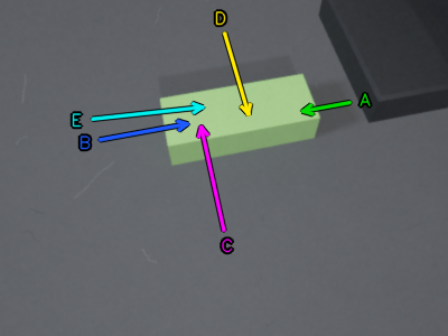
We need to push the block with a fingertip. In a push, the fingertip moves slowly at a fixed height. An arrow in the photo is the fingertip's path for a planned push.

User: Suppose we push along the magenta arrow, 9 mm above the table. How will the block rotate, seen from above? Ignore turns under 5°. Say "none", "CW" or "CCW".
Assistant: CW
